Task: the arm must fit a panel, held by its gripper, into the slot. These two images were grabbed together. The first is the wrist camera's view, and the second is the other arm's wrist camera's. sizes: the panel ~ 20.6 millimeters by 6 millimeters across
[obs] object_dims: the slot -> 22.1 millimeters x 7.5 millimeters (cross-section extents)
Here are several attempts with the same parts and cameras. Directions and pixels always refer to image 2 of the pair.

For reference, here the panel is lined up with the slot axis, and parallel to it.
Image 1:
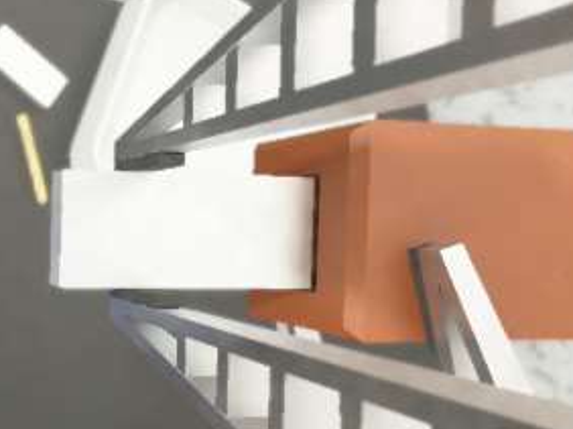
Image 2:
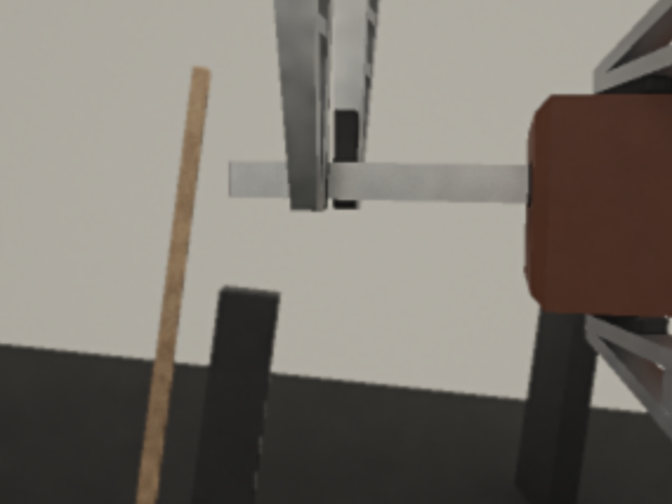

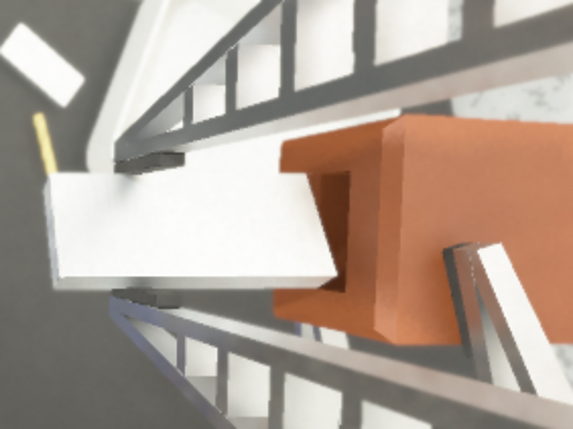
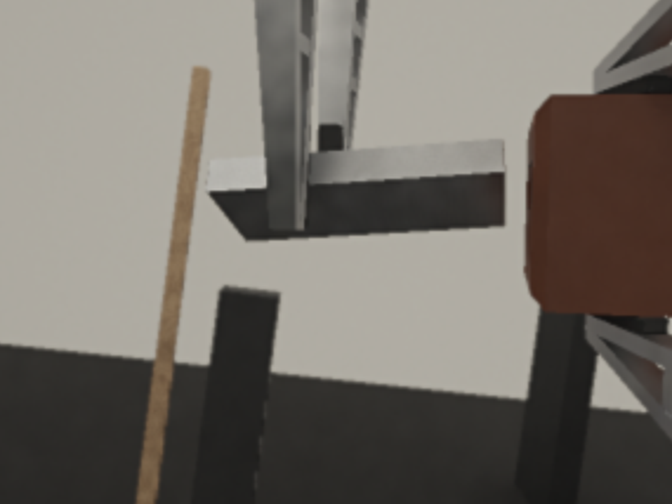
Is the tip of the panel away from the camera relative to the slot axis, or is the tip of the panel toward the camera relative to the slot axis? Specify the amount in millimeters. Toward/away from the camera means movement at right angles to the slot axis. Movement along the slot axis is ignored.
away, 0.3 mm

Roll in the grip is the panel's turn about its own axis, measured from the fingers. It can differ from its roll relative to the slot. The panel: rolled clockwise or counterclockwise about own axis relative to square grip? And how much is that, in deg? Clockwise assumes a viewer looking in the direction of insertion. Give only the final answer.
counterclockwise, 27°
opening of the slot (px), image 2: [529, 185]
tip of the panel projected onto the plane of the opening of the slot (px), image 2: [529, 186]
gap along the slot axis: 4.1 mm

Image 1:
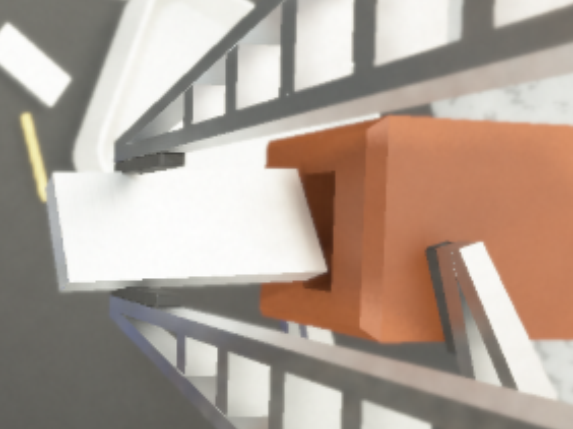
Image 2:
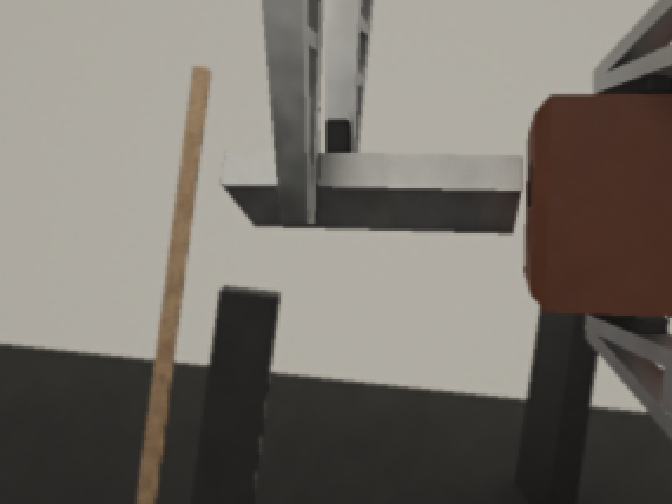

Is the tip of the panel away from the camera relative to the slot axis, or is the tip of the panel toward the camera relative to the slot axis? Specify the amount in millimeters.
away, 1.3 mm

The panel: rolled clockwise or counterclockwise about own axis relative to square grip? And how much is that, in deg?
counterclockwise, 22°
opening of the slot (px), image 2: [529, 185]
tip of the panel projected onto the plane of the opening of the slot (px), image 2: [528, 198]
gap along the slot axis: 1.9 mm

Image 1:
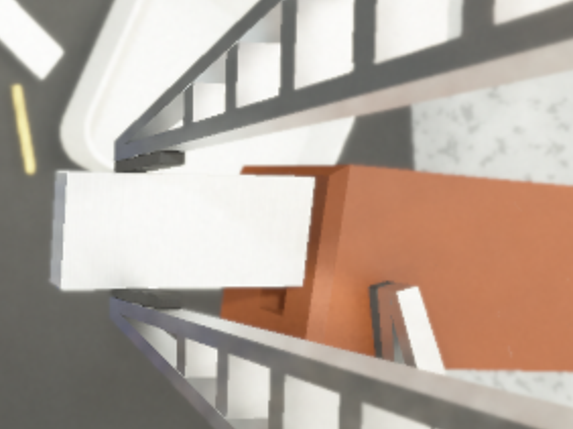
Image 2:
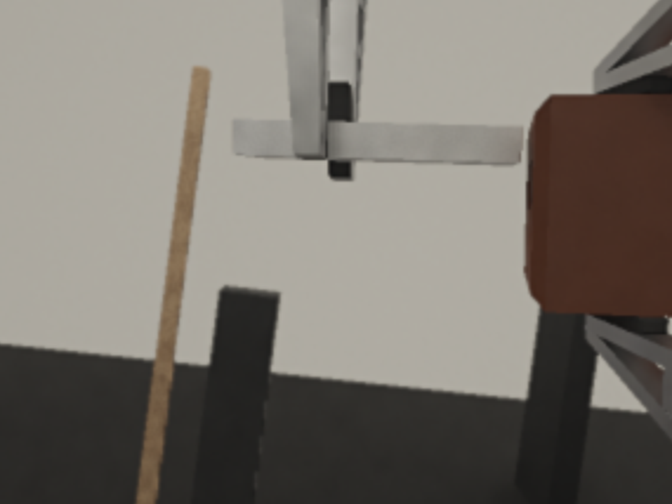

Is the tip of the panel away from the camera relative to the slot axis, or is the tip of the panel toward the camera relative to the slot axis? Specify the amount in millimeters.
away, 7.1 mm

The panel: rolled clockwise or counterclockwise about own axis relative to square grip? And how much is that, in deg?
clockwise, 7°
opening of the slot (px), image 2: [529, 185]
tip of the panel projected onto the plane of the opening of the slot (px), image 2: [529, 147]
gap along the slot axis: 2.0 mm

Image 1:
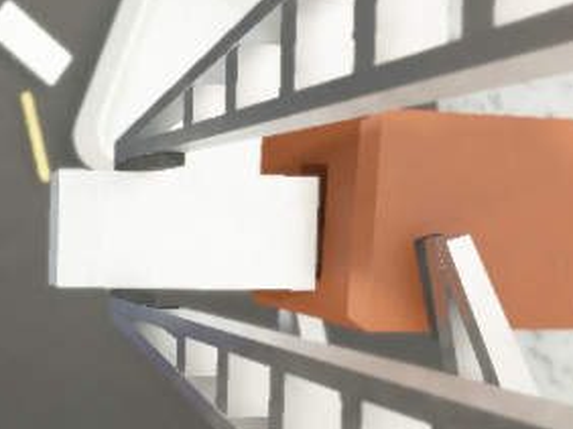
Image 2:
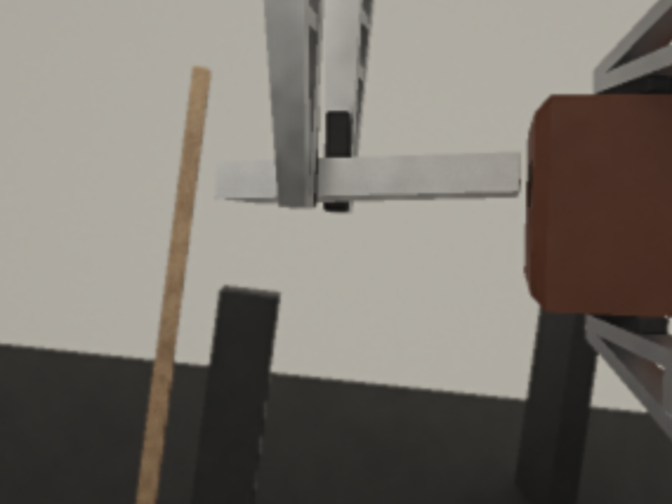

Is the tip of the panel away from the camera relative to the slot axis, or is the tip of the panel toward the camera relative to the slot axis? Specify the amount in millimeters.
toward, 2.2 mm

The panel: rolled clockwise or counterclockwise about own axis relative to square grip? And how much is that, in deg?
0°
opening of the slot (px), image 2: [529, 185]
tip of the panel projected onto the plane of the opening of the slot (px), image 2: [529, 176]
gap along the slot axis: 1.8 mm
